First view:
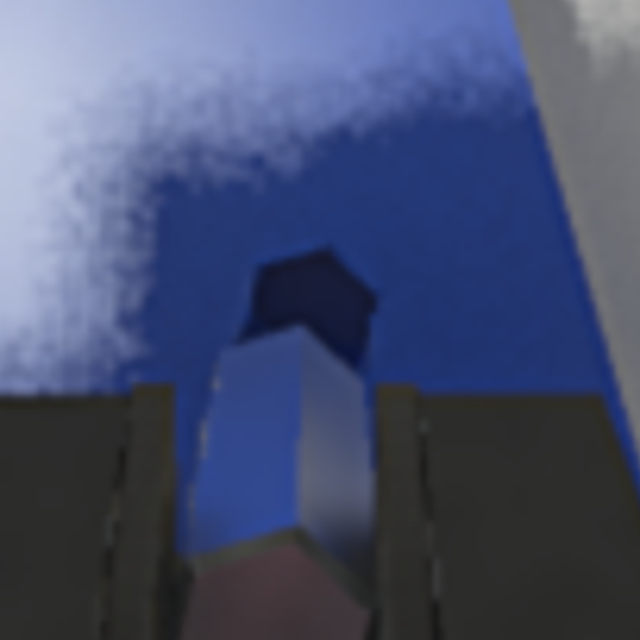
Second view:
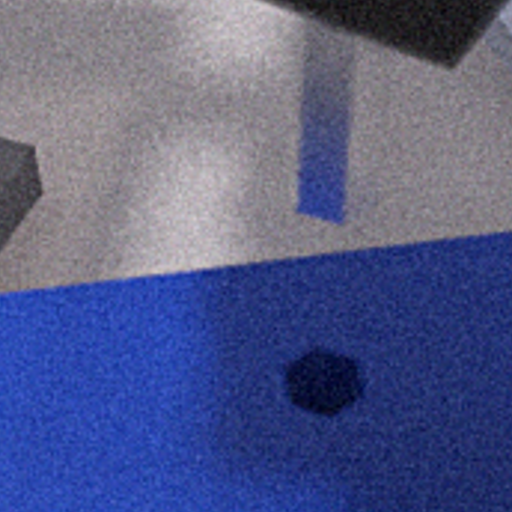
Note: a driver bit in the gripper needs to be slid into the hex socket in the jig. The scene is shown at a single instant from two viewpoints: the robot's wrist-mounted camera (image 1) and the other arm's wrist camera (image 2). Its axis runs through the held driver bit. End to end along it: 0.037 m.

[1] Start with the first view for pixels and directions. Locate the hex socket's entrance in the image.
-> [309, 317]

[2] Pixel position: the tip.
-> [282, 405]

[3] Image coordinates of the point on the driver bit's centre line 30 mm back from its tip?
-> [273, 586]

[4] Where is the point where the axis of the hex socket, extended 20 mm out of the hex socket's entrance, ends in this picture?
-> [289, 384]

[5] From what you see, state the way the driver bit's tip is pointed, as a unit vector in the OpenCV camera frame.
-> [0.00, 0.02, 1.00]

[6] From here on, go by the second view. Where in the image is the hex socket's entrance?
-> [323, 379]

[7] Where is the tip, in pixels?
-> [332, 196]

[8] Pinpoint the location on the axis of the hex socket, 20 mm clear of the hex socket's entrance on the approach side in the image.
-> [330, 238]

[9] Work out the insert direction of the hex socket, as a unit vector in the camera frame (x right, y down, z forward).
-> [0.02, 0.74, 0.67]

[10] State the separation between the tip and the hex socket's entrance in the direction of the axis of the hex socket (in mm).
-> 25 mm

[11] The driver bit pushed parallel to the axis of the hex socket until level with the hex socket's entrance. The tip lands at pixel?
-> [323, 379]

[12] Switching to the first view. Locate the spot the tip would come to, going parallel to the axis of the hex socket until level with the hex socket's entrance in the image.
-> [308, 317]

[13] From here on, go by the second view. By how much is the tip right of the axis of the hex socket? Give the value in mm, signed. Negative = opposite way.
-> 0
